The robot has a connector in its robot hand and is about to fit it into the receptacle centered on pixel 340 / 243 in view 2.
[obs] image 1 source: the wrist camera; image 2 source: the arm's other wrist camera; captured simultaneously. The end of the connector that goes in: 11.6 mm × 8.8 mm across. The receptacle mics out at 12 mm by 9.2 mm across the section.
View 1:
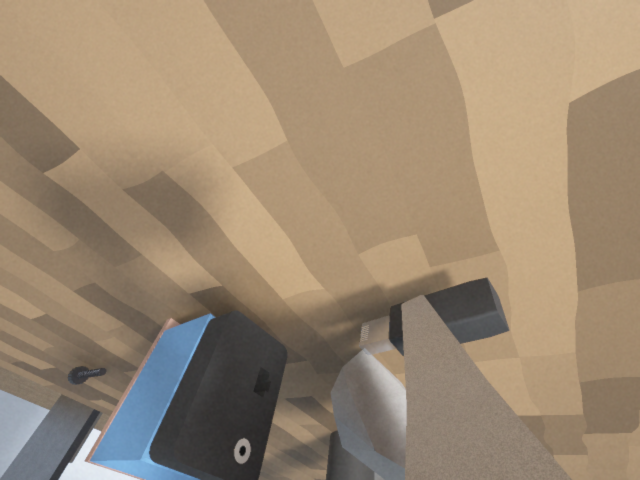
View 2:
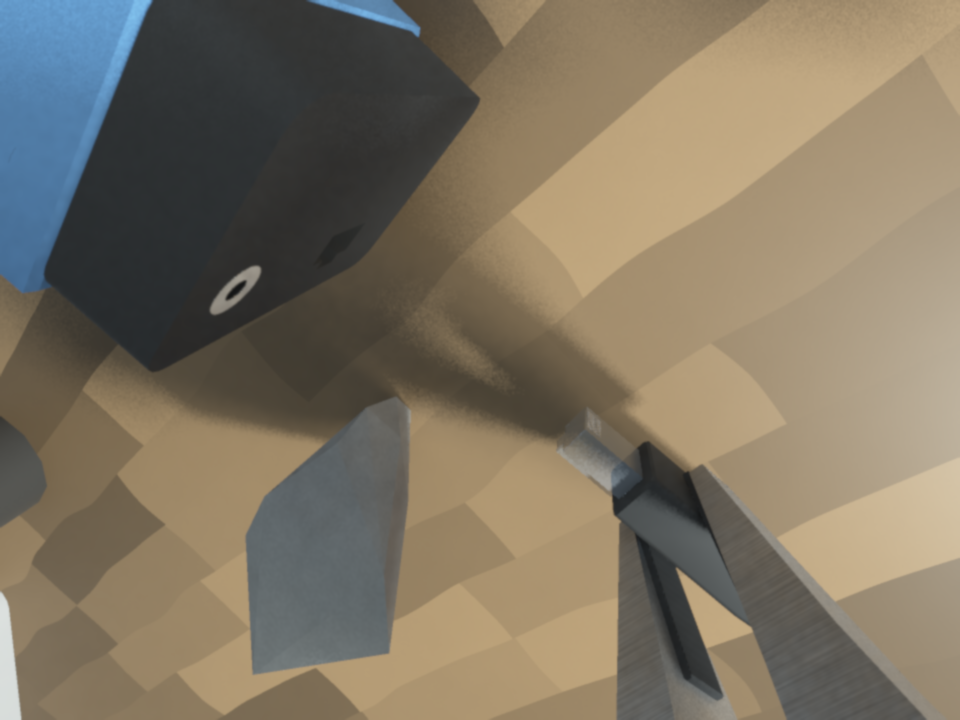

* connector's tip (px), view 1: (364, 339)
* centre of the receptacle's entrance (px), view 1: (261, 381)
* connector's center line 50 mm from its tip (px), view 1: (487, 305)
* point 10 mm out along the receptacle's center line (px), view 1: (277, 379)
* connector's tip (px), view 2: (574, 427)
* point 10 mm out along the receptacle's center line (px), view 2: (382, 282)
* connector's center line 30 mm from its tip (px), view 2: (684, 520)
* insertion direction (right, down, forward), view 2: [-0.73, -0.68, -0.08]
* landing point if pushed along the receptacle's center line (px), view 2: (365, 233)
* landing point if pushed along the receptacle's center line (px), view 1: (268, 360)
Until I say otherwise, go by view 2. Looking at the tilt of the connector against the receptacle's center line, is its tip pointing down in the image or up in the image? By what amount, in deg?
down, 2.8°
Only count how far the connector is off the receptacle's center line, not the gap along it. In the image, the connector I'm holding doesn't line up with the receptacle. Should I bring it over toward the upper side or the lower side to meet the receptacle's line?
lower
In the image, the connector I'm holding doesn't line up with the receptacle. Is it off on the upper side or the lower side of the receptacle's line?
upper
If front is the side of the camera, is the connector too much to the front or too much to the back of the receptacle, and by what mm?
Too much to the back, 10 mm.
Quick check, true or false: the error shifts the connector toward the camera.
False
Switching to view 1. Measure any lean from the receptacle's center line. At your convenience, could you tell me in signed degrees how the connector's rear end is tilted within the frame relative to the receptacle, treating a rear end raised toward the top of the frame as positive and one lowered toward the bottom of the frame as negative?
+1.9°
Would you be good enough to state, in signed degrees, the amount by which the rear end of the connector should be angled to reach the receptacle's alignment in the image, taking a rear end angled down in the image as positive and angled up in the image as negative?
+1.9°
